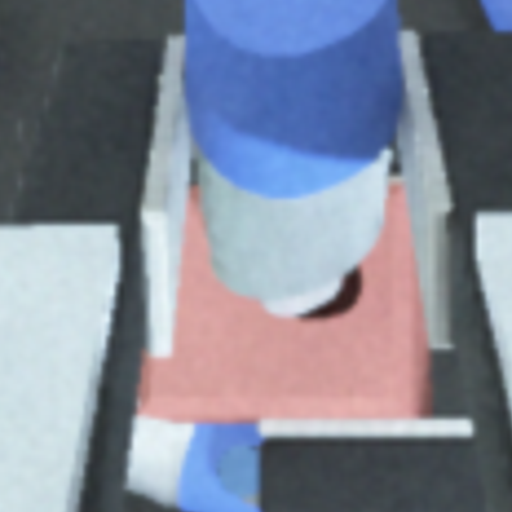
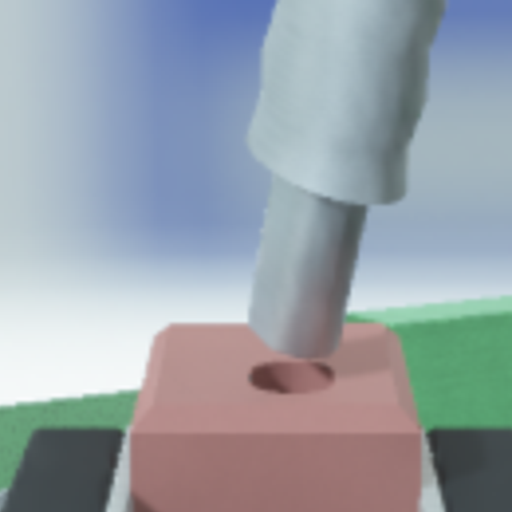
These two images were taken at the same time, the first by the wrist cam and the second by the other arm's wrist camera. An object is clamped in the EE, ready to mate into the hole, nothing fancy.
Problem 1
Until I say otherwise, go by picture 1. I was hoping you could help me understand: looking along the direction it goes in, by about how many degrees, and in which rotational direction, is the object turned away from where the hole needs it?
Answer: 28° counterclockwise
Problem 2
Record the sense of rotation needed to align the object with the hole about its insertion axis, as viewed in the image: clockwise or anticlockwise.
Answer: clockwise
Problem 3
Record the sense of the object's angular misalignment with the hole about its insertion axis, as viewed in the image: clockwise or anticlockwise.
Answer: anticlockwise
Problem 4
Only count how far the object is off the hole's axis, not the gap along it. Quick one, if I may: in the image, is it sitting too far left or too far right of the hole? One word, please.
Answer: left
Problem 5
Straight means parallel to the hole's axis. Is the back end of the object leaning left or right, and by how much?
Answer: Right, 10°
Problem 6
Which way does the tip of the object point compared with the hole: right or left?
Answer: Left
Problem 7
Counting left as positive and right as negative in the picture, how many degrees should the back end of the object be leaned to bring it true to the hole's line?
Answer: 10°
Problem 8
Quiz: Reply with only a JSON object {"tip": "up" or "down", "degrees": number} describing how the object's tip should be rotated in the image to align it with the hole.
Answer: {"tip": "up", "degrees": 10}
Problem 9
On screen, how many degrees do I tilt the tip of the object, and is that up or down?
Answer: 10°, up
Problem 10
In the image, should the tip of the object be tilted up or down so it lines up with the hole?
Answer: up
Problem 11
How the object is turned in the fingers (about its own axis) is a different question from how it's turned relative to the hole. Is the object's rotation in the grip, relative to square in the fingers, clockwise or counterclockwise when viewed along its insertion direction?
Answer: Counterclockwise
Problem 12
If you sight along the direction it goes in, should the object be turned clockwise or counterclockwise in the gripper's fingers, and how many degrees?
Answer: Clockwise, 25 degrees
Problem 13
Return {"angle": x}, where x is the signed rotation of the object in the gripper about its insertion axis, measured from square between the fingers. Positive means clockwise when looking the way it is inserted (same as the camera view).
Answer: {"angle": -25}
